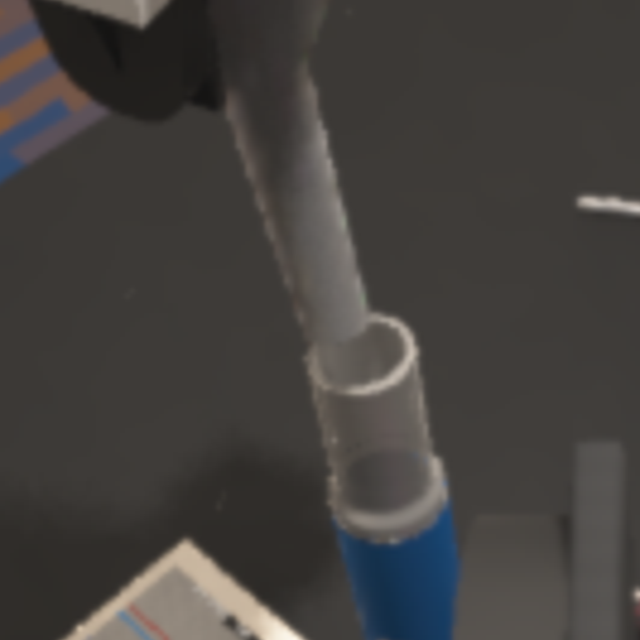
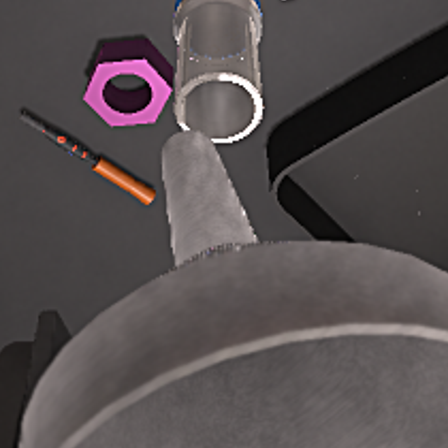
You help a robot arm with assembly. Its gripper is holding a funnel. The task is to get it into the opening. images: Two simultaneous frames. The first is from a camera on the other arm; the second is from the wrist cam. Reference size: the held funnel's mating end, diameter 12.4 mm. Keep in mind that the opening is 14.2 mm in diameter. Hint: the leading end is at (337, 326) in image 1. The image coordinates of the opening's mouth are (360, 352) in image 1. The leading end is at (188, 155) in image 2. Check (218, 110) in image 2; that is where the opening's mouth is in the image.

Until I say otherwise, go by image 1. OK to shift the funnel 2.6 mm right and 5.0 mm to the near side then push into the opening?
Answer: No. That move goes the wrong way. Swing the funnel's back end 5 deg right and 16 deg to the near side, pivoting on its leading end. Move the funnel 2.6 mm right and 5.0 mm to the far side. Then guide it straight in.
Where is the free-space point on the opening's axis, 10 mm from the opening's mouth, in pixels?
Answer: (351, 306)
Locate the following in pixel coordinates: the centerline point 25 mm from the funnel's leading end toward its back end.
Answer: (291, 174)
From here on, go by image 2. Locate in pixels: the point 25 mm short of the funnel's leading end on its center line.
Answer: (208, 224)
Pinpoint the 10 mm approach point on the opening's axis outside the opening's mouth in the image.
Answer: (219, 142)
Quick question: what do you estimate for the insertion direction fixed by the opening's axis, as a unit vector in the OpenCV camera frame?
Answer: [-0.07, -0.84, 0.54]
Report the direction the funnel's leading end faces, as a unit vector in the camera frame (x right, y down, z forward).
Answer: [-0.22, -0.66, 0.72]
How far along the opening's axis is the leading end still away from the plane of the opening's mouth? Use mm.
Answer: 11.6 mm
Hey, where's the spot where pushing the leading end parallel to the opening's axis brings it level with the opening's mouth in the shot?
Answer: (189, 117)
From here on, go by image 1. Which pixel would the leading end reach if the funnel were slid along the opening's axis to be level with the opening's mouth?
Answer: (348, 379)
